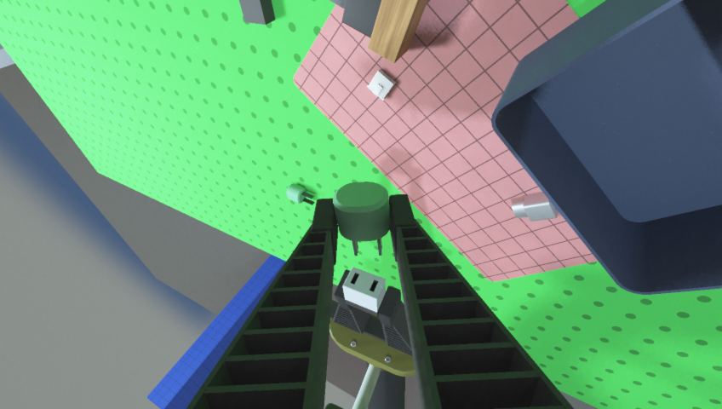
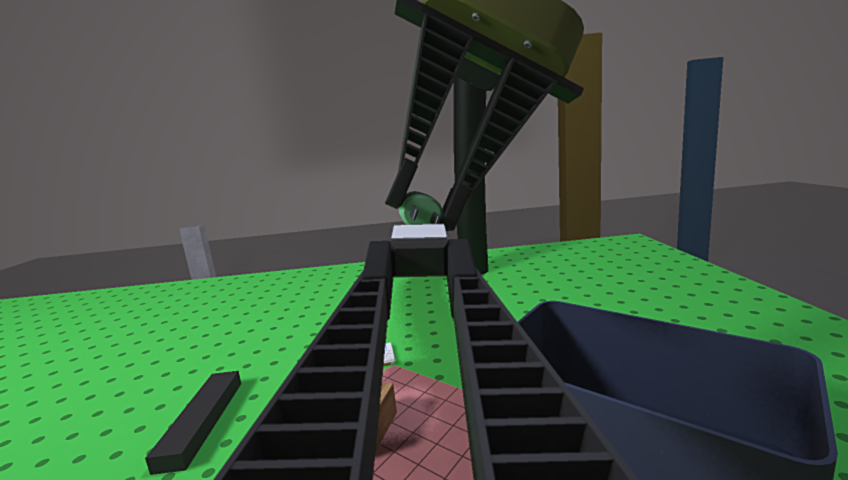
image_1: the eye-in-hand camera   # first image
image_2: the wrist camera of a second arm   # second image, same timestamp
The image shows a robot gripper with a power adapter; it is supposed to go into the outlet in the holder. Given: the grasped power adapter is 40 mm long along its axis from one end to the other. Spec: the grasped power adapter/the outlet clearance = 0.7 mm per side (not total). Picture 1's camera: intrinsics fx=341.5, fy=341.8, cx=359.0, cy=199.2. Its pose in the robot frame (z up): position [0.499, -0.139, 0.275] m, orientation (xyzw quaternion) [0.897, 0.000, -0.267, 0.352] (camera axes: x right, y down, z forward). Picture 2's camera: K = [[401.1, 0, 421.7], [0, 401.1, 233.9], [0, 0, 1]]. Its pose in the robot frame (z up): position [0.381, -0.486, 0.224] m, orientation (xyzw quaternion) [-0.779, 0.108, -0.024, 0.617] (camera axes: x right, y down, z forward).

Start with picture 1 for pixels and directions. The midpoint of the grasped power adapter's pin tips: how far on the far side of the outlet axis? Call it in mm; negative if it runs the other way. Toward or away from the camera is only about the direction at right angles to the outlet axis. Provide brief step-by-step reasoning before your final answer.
Picture 1: tip at (368, 251), outlet at (364, 282)
Picture 2: tip at (426, 218), outlet at (419, 239)
Let g be the gap along the axis, d the offset away from picture 1's camera, and s the offset to the right in picture 1
s ≈ 3.5 mm
In picture 1 it looks 15.4 mm out along the axis: 0.46 g + 0.89 d - 0.02 s = 15.4
In picture 2 it looks 11.7 mm out along the axis: 0.31 g - 0.86 d - 0.41 s = 11.7
Solving: g = 37.2 mm, d = -1.9 mm
Answer: -1.9

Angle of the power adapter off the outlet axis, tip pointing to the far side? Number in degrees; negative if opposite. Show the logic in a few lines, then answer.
Tip at (368, 251)
30 mm back along its center line: (362, 209)
If it were straight, that would be at (366, 216)
The difference has a component of 7.0 px to the far side
At about 1.67 px/mm, that's 7.0 / 1.67 = 4.2 mm
Its back end leans asin(4.2 / 30) = 8° that way, so its tip points to the near side
Answer: -8

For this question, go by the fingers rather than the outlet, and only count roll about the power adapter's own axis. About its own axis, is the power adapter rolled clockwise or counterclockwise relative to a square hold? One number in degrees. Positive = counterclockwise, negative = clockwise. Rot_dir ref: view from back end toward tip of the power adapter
-6

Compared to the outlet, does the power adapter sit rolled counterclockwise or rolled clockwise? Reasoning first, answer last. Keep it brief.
Across its tip, its midline runs from (355, 251) to (382, 251)
Matched to the outlet, that would run from (356, 248) to (381, 255)
So it's rolled about 20° counterclockwise
Answer: Counterclockwise

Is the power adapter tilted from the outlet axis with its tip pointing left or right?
Right

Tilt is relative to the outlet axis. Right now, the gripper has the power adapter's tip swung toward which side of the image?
Right

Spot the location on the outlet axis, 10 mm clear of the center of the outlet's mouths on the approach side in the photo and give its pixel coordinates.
(363, 274)

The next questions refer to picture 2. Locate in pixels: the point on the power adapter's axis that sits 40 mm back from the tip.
(418, 208)

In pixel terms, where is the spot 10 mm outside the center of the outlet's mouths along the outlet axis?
(419, 233)

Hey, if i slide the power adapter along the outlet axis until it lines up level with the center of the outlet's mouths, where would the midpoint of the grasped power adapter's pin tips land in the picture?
(428, 239)

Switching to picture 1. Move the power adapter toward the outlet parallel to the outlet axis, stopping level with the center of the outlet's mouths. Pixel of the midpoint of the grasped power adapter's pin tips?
(370, 284)
